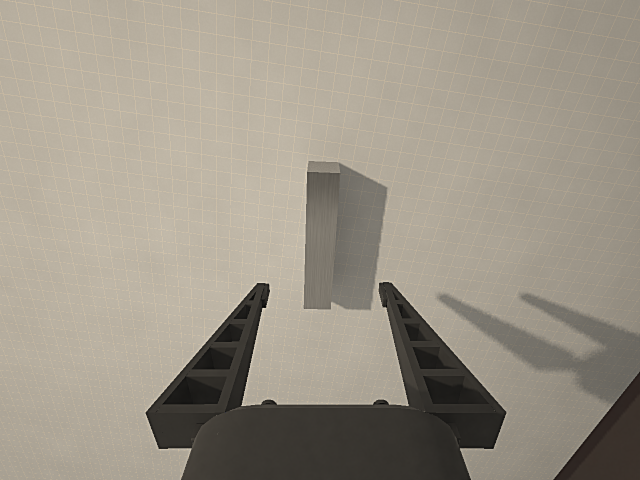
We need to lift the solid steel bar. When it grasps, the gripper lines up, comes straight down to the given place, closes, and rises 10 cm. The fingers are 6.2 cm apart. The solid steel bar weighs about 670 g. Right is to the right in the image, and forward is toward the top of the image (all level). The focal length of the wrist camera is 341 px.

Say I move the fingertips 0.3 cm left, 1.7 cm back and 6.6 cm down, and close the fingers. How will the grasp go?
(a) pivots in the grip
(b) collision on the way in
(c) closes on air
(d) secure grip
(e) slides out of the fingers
c

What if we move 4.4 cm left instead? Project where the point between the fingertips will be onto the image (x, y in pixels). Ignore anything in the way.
[247, 286]

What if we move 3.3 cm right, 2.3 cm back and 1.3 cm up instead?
[382, 333]

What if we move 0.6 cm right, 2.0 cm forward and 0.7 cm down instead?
[335, 249]

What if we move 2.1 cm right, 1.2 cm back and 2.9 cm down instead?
[356, 277]

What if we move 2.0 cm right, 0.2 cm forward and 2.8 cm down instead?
[354, 259]

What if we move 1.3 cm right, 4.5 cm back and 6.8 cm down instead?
[339, 283]

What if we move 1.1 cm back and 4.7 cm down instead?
[323, 261]

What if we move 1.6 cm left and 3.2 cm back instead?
[297, 329]
